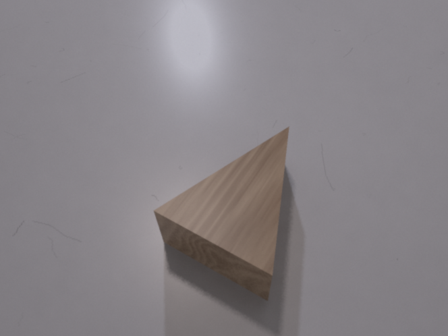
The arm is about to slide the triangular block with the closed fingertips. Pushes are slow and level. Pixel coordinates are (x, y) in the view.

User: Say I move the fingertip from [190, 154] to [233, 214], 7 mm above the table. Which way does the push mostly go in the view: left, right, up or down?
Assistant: down

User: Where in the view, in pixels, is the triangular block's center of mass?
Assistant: [240, 214]

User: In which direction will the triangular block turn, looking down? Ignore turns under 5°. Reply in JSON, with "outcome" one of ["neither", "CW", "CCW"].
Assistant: {"outcome": "neither"}
